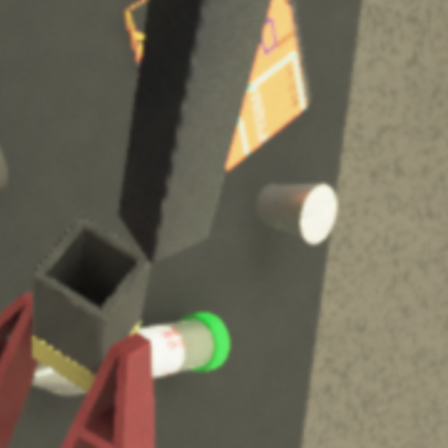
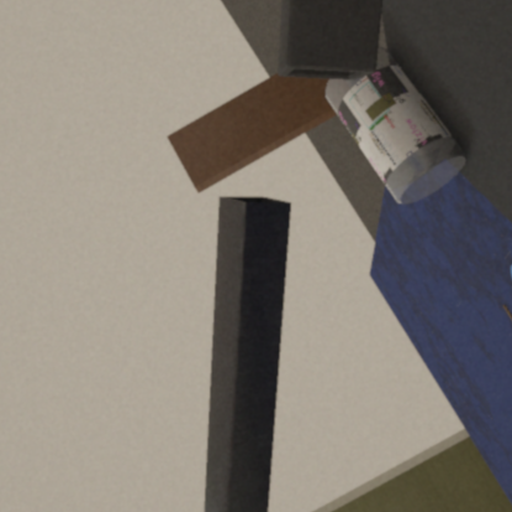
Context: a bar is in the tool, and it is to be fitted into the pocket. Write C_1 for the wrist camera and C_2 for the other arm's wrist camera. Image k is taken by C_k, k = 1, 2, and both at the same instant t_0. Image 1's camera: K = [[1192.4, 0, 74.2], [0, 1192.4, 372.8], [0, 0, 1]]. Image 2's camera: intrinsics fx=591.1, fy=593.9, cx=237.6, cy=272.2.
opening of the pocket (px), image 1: [92, 266]
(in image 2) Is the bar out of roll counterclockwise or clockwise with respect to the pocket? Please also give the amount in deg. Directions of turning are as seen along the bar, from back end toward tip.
clockwise, 26°
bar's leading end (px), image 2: [254, 199]
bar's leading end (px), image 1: [162, 224]
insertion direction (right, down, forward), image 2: [0.05, -0.97, -0.22]
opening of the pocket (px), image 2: [323, 74]
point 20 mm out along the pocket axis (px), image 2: [315, 191]
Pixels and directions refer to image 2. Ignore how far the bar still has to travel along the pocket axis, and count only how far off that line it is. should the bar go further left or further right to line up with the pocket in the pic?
further right
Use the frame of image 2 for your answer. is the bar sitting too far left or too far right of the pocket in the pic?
too far left
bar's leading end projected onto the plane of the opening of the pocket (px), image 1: [149, 296]
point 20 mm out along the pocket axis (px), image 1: [98, 198]
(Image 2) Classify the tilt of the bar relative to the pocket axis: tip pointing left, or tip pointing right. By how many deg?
right, 1°
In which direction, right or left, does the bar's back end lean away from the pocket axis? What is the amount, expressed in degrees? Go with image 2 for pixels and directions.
left, 1°
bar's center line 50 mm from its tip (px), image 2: [239, 452]
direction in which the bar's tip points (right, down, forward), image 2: [0.06, -0.97, -0.22]
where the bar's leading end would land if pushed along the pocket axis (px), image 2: [261, 71]
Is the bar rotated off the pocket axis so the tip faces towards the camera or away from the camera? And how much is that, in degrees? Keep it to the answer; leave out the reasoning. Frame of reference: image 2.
0°
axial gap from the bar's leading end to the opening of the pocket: 22.0 mm
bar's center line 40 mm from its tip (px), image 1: [200, 41]
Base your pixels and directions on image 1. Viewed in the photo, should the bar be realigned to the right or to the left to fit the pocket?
Left
